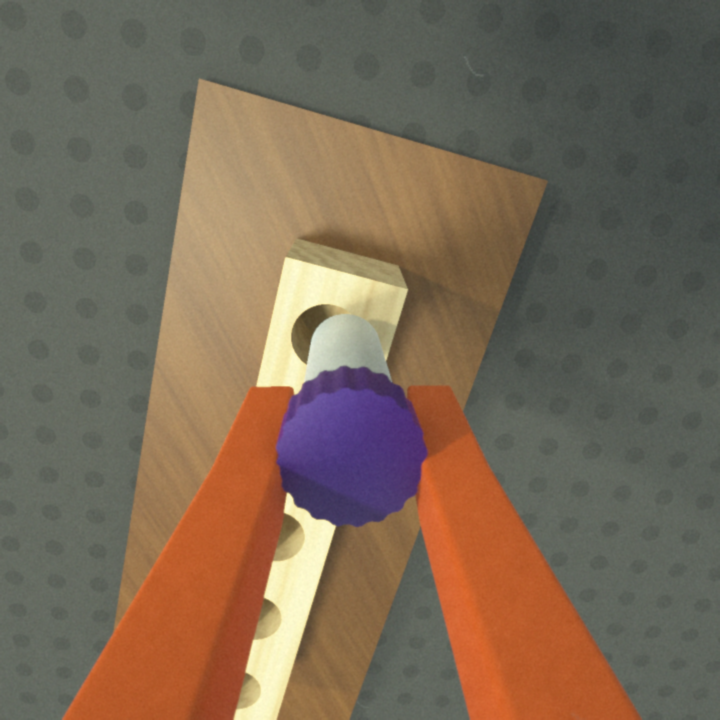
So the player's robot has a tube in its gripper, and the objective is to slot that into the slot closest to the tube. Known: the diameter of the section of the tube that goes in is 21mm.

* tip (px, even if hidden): [345, 347]
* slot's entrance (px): [326, 338]
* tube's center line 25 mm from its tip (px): [346, 371]
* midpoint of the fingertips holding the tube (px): [350, 412]
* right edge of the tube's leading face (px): [376, 349]
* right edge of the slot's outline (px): [361, 340]
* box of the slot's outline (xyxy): [291, 304, 361, 370]
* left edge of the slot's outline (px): [290, 335]
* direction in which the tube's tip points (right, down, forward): [-0.04, -0.27, 0.96]
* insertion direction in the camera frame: [-0.02, -0.35, 0.94]
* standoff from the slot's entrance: 8 mm
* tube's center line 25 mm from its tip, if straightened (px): [344, 379]
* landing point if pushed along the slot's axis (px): [345, 339]
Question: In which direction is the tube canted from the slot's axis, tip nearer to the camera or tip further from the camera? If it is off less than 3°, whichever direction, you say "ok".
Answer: further
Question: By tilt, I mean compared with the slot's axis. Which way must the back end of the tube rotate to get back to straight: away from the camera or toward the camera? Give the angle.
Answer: Away from the camera, 5°
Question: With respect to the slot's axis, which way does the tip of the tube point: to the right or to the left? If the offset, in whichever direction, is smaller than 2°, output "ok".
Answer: ok
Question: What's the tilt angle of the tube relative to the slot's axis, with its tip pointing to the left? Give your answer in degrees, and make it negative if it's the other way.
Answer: 1
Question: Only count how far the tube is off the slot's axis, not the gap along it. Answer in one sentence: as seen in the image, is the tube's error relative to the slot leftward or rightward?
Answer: Its error is rightward.
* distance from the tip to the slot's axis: 6 mm
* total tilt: 5°
